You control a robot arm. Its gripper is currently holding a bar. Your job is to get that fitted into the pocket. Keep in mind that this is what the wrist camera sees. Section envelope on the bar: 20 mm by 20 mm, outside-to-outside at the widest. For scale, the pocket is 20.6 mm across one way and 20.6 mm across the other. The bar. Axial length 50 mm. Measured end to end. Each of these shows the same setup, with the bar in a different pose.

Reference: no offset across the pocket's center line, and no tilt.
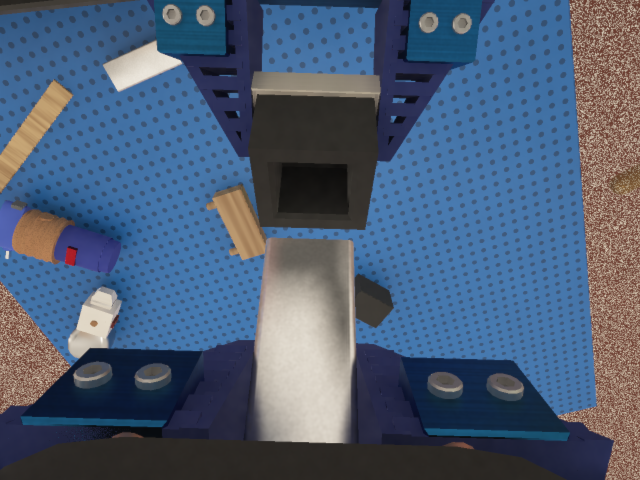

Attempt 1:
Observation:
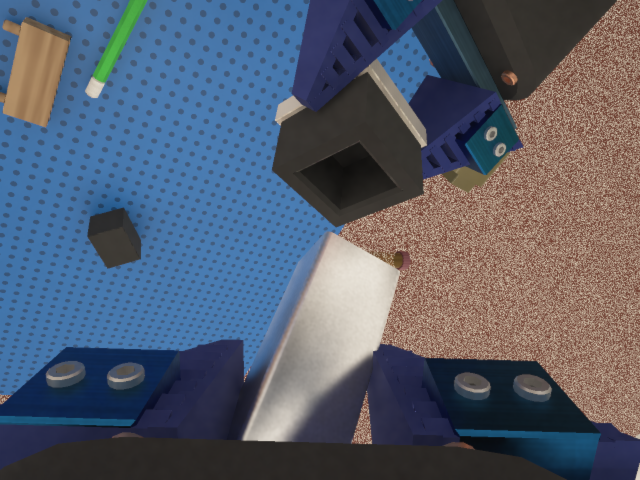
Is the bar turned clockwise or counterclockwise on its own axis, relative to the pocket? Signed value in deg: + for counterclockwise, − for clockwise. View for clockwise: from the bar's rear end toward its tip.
29
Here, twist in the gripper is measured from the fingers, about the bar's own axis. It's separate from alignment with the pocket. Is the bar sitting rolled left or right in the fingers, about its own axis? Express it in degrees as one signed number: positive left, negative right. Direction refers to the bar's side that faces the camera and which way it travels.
-23
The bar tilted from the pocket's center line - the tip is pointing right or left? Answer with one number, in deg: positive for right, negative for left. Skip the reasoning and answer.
14
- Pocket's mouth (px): (348, 182)
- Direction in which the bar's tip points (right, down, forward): [0.33, -0.76, 0.56]
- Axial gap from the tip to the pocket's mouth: 31.5 mm

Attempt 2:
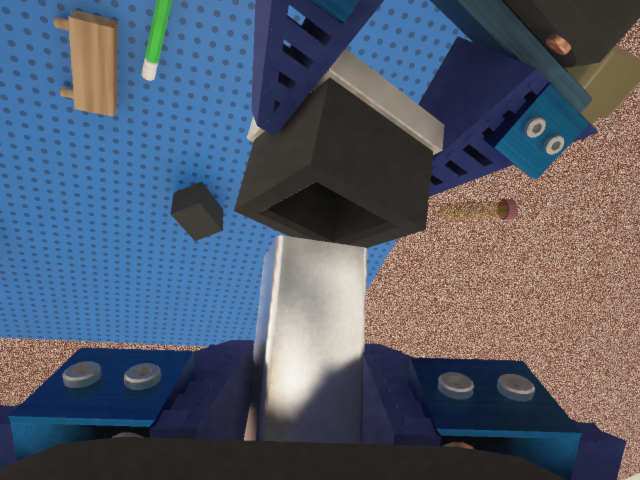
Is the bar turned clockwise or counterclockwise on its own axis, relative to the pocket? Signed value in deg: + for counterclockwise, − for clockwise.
21
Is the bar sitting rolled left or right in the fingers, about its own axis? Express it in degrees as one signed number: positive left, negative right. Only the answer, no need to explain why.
-15
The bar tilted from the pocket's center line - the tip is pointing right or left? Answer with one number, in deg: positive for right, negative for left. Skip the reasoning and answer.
-7
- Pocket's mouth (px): (325, 219)
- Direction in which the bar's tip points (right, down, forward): [0.06, -0.95, 0.31]
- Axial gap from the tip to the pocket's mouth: 7.6 mm

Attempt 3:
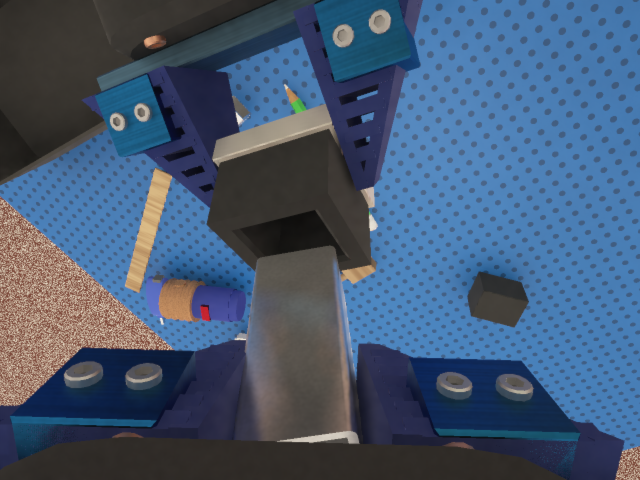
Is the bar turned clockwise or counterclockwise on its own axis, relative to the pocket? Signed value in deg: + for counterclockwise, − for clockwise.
-13
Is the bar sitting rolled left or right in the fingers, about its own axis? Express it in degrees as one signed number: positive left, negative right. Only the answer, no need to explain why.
12
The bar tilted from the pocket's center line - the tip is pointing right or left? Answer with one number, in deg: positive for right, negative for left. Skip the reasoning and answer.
-2
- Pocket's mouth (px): (293, 245)
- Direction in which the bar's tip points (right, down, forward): [-0.04, -0.55, 0.84]
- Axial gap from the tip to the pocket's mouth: 7.2 mm

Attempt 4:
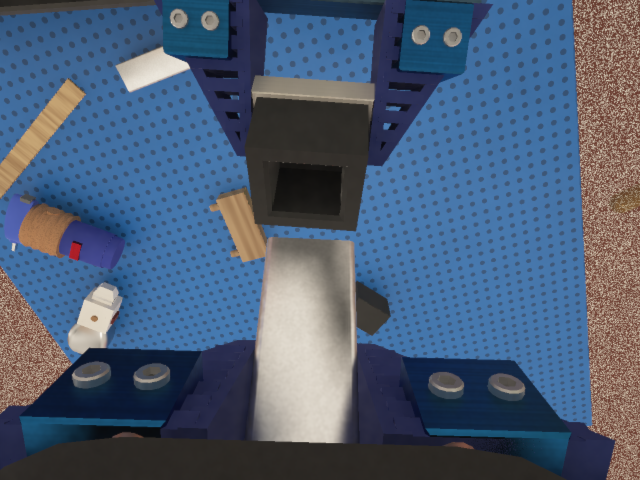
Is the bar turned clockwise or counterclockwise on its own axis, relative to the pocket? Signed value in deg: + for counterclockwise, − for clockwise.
-1
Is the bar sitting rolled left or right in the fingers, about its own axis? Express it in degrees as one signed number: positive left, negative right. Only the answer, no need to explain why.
-2
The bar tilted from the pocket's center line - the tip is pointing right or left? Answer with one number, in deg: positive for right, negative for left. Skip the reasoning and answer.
-2
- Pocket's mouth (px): (305, 193)
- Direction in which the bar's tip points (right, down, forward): [0.02, -0.82, 0.58]
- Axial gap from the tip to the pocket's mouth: 25.6 mm

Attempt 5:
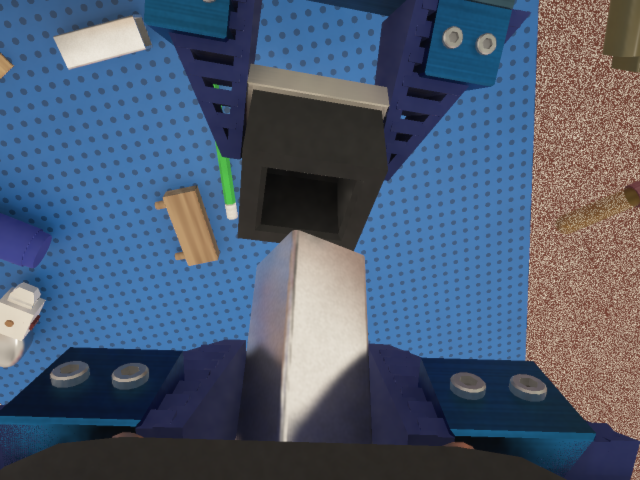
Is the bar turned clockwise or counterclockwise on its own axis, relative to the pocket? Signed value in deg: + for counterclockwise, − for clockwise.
-22
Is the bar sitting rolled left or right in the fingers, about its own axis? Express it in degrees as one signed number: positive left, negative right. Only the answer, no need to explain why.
-31
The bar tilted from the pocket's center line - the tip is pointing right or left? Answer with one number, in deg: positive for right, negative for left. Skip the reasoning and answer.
0
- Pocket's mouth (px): (305, 207)
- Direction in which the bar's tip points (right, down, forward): [0.02, -0.82, 0.58]
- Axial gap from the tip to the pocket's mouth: 10.5 mm

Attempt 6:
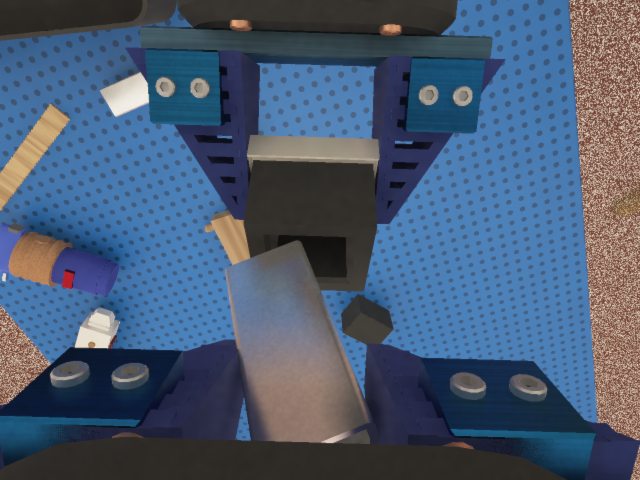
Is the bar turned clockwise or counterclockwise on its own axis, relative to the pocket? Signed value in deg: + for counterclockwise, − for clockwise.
14
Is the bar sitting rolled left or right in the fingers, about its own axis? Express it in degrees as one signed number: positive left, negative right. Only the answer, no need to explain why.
17
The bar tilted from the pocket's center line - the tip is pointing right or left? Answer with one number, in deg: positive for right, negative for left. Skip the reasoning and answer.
-15
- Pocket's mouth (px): (310, 261)
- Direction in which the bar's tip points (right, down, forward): [-0.26, -0.56, 0.78]
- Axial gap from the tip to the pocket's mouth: 6.9 mm

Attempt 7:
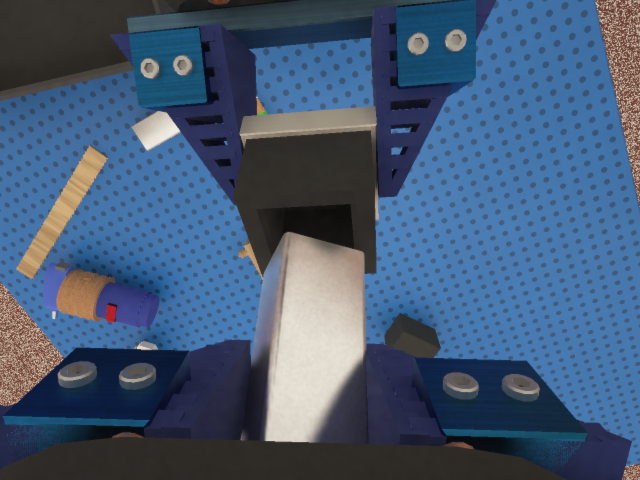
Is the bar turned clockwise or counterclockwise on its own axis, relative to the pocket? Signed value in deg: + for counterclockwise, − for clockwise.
-27
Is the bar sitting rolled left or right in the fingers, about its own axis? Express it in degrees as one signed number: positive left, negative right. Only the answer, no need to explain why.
-20
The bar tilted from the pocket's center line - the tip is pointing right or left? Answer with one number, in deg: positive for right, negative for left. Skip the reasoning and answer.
1
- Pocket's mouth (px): (311, 238)
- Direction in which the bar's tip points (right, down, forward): [0.04, -0.79, 0.62]
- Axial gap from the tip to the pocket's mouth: 5.9 mm
